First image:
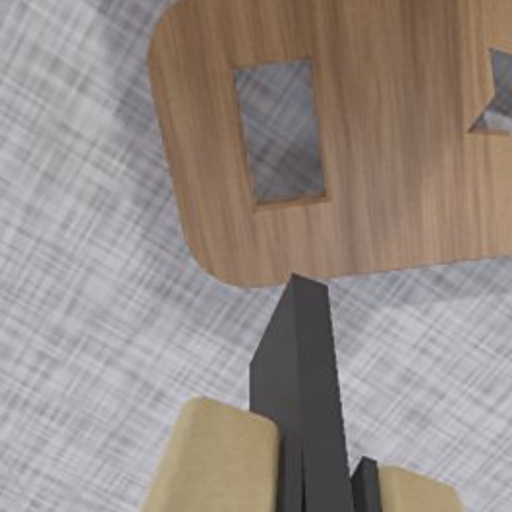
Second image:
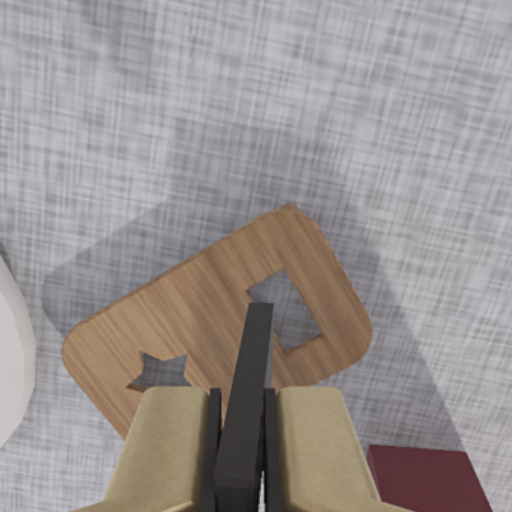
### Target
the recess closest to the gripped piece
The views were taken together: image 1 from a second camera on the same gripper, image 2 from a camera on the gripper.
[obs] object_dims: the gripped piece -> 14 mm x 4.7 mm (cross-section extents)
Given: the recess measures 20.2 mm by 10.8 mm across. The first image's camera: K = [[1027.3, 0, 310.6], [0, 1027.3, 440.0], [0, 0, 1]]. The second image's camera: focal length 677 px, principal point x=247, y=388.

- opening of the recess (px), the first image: x=281, y=137
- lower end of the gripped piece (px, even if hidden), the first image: x=287, y=322
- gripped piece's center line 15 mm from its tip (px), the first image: x=290, y=392
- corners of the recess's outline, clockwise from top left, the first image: x=231, y=71, x=308, y=60, x=327, y=198, x=255, y=208
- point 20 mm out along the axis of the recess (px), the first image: x=278, y=187
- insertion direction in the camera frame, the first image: [-0.01, -0.56, 0.83]
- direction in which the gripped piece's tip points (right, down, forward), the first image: [-0.04, -0.61, 0.79]
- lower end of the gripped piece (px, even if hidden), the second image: x=261, y=335
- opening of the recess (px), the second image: x=285, y=314
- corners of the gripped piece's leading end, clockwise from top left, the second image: x=253, y=304, x=270, y=305, x=269, y=365, x=252, y=365
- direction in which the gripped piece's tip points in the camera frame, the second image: [0.08, -0.47, 0.88]
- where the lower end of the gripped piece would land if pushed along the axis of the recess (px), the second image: x=261, y=272
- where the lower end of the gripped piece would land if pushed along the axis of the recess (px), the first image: x=290, y=216

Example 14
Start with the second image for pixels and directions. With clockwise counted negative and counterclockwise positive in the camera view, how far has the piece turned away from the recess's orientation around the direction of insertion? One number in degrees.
-31°

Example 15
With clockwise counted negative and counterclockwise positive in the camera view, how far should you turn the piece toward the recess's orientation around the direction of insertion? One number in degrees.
+31°

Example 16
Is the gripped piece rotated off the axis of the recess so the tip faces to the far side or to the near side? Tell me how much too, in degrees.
far side, 2°

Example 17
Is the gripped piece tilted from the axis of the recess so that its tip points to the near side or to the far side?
far side

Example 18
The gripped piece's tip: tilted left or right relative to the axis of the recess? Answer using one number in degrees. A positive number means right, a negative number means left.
3

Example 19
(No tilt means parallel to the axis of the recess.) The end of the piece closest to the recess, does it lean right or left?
It leans right.

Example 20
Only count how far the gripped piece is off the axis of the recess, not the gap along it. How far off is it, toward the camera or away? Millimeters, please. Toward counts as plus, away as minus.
+10.9 mm

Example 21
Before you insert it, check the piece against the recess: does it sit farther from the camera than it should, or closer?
Closer
